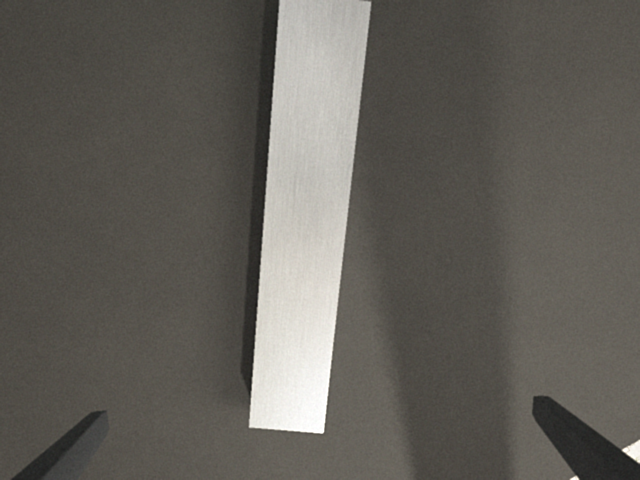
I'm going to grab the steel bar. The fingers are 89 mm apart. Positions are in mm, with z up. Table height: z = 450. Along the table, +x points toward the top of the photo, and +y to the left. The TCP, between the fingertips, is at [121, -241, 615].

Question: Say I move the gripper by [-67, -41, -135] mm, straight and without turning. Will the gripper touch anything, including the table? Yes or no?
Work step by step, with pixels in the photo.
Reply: Path of the gripper's tip: [321, 412] to [390, 372]
Height above the table: 165 mm to 30 mm
Nothing is in the way.
Answer: No

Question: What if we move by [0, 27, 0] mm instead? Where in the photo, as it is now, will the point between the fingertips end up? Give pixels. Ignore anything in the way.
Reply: [192, 413]

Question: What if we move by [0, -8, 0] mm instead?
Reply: [358, 412]

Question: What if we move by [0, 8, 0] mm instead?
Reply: [281, 412]

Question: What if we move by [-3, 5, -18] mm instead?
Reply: [299, 380]

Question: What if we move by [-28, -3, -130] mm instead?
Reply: [322, 311]
